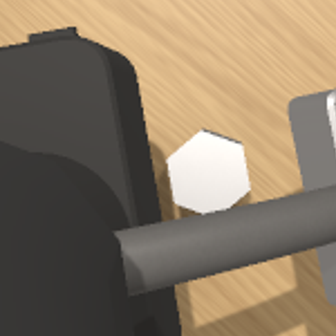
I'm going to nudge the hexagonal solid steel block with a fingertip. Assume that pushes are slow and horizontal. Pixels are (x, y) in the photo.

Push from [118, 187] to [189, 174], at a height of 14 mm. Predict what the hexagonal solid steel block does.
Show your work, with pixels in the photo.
In the photo, it goes mostly right.
The center of mass is at [209, 171].
The push's line passes through the center of mass.
Pushing right, through the center of mass, slides it with almost no turn.
Answer: It slides along with almost no turn.
